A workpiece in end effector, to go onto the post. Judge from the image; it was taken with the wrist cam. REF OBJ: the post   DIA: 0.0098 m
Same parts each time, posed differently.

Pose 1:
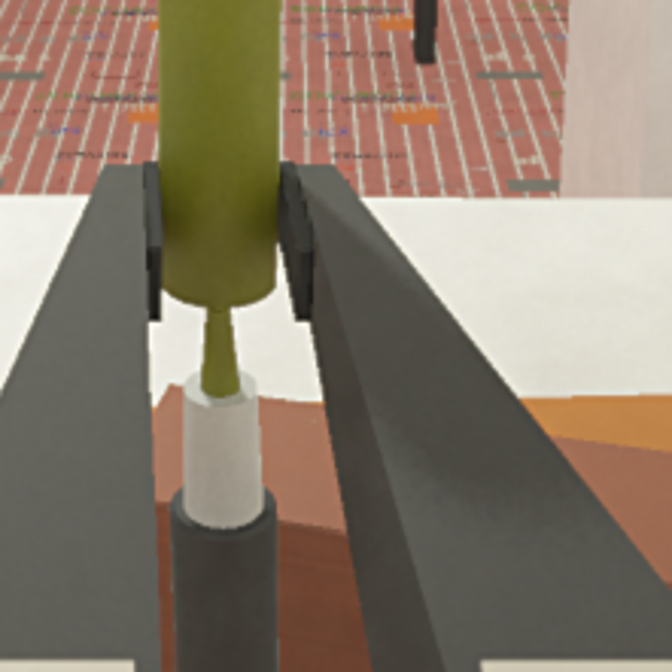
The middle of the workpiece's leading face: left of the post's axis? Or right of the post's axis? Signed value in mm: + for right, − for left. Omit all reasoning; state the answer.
0.0
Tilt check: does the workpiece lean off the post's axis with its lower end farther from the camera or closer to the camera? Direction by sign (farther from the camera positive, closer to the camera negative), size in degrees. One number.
-3
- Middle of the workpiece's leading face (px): (218, 283)

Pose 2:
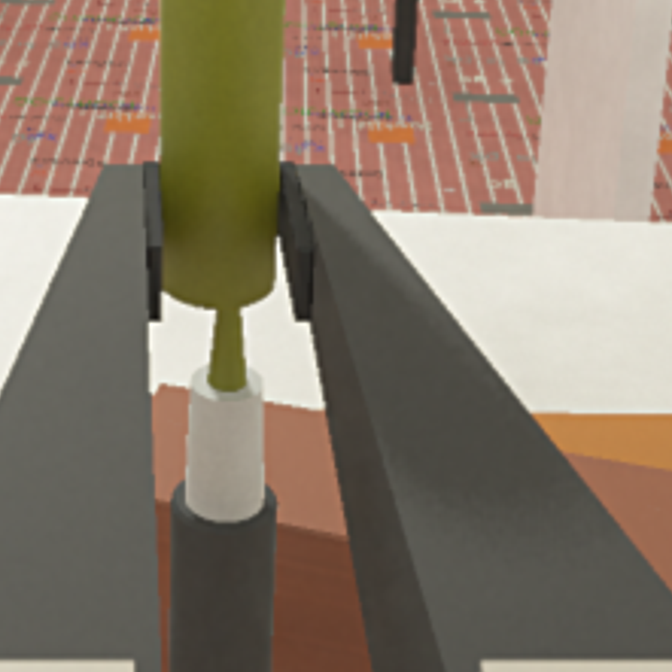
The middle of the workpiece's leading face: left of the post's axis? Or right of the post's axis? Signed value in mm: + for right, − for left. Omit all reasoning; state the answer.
-1.5
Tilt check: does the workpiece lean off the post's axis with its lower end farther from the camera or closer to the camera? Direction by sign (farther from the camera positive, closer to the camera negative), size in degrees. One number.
0
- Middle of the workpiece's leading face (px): (216, 282)

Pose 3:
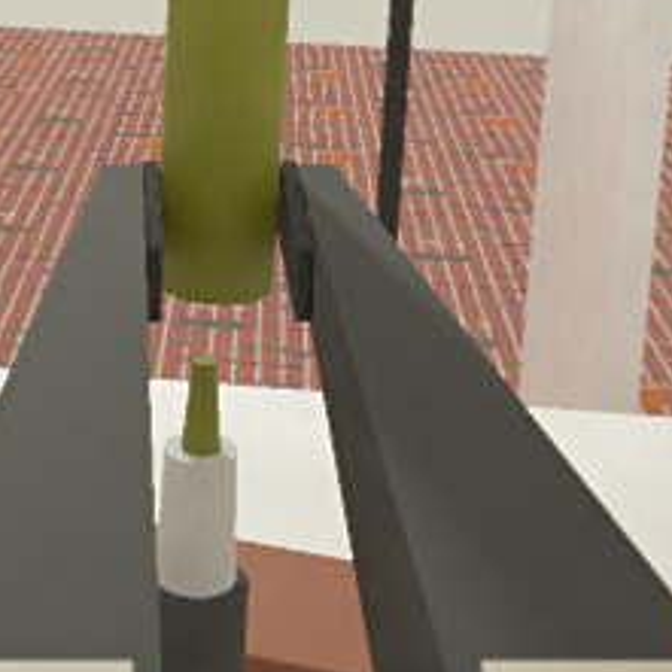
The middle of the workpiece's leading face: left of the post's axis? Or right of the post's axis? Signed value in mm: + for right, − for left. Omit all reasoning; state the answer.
+0.7
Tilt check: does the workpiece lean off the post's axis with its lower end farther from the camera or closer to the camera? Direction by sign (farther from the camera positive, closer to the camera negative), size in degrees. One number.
0
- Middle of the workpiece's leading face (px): (214, 285)

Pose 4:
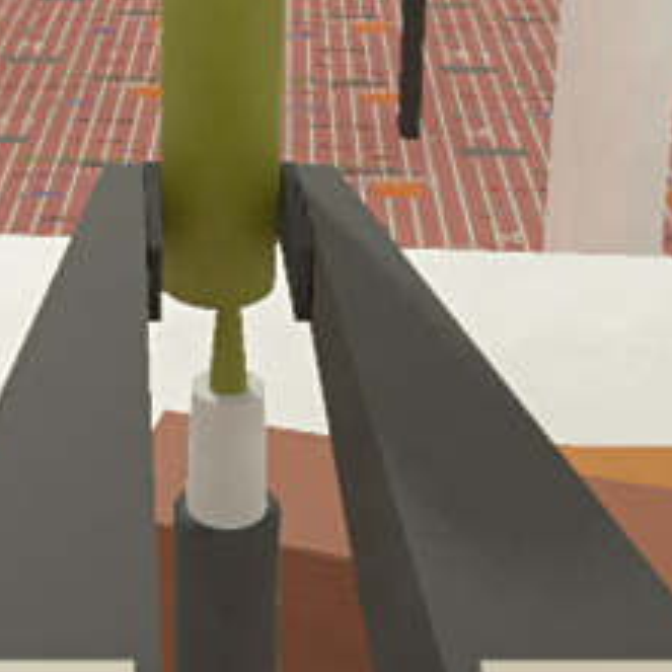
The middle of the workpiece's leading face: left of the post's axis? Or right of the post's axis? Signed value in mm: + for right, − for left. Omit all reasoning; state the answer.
-1.4
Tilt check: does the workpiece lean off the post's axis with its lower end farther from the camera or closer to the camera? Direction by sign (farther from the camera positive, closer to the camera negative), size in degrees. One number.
+2
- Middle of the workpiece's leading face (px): (216, 282)

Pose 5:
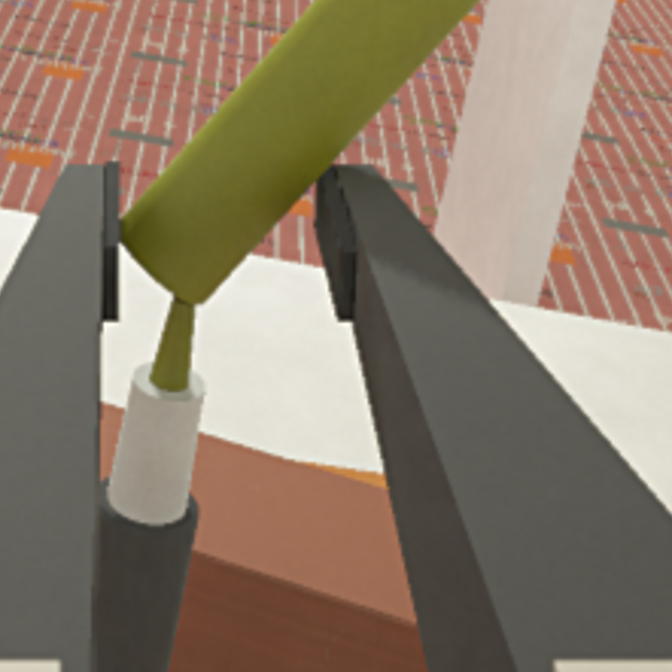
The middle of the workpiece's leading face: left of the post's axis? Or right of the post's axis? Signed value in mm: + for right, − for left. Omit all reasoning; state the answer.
-3.7
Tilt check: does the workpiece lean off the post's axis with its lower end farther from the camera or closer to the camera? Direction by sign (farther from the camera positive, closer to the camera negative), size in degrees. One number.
-10
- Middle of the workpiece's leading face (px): (158, 265)

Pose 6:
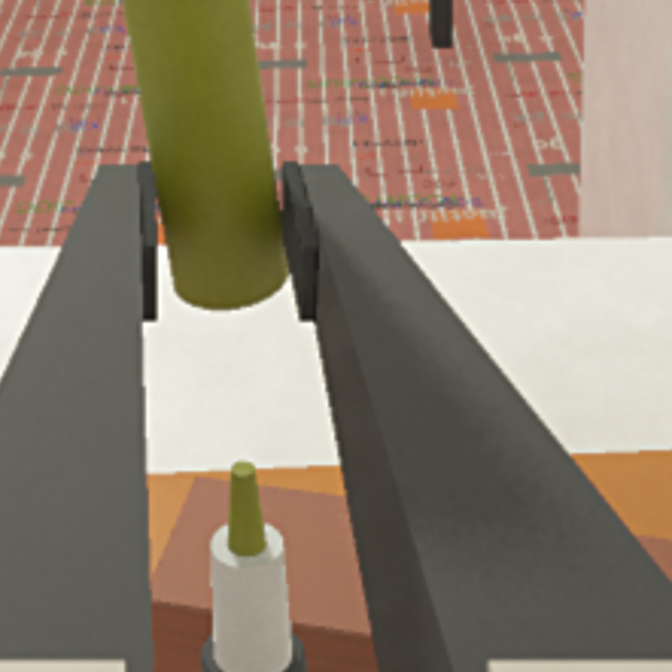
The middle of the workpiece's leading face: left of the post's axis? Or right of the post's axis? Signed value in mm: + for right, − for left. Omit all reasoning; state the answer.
-0.2
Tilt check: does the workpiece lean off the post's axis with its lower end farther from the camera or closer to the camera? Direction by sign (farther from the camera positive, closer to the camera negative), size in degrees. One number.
+2
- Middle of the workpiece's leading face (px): (231, 279)
